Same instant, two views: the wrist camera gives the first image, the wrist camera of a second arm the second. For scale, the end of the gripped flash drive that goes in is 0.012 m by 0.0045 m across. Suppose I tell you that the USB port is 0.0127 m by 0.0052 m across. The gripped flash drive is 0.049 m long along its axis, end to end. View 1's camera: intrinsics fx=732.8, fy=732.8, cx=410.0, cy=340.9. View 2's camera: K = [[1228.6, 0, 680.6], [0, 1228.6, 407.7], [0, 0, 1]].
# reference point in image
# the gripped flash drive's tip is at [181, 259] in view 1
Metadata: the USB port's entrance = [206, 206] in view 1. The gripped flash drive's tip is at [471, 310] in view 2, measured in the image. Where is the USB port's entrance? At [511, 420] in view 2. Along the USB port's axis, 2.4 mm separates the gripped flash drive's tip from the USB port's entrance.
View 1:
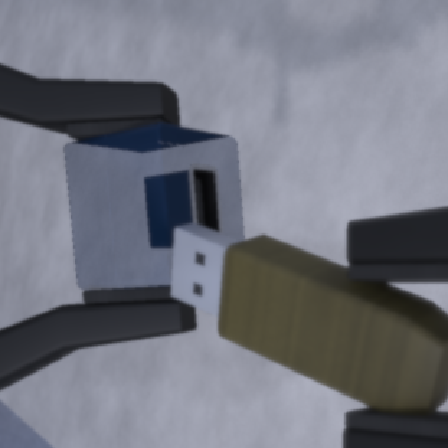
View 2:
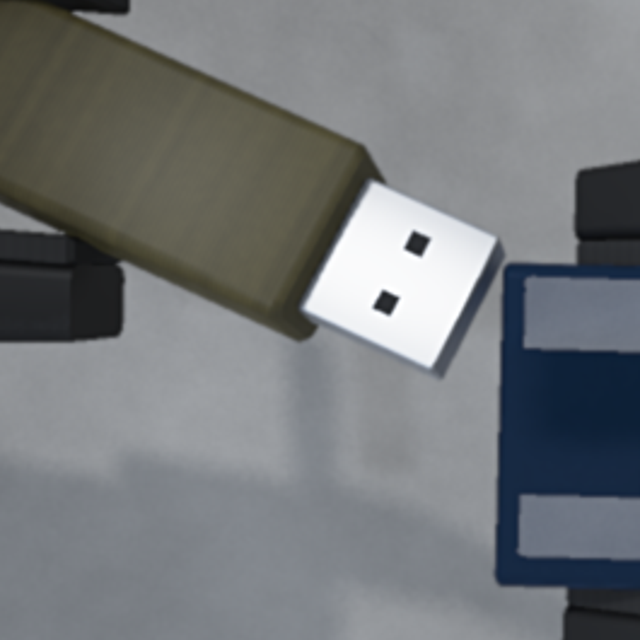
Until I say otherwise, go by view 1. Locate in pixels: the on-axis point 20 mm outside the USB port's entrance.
[298, 194]

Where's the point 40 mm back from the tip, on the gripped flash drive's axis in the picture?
[393, 350]

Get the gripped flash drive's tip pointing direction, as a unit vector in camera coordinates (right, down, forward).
[-0.87, -0.37, 0.34]

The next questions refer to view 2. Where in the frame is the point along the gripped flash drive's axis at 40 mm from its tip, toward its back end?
[32, 109]

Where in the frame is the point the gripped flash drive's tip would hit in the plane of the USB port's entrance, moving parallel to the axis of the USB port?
[501, 311]

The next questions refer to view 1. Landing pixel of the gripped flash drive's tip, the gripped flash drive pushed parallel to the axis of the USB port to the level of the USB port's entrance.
[171, 260]

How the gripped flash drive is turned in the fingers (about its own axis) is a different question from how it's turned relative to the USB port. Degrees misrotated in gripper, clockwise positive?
-18°

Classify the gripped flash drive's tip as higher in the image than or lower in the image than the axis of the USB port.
Lower

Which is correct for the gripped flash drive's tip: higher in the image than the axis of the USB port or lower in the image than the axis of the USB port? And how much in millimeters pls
Lower, 8.1 mm

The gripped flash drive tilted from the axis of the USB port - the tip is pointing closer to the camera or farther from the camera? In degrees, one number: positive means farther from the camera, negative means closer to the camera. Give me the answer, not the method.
-3

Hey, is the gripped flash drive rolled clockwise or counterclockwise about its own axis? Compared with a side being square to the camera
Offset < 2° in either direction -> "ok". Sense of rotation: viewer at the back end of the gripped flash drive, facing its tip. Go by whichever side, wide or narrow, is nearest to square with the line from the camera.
Counterclockwise

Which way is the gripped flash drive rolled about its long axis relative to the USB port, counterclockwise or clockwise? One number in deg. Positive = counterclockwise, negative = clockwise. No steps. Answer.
12

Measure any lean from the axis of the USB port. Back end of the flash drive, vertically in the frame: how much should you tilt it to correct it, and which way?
23°, up

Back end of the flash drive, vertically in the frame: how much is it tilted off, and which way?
23°, down

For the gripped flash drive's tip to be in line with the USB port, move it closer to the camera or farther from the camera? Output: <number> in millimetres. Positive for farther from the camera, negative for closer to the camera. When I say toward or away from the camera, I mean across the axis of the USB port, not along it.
9.9

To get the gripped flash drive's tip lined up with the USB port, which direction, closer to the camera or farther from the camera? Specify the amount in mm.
Farther, 9.9 mm

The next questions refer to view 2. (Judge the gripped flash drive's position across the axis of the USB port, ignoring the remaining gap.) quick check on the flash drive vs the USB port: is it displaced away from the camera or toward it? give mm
toward the camera, 9.1 mm

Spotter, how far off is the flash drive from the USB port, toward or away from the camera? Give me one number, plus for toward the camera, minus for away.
+9.1 mm
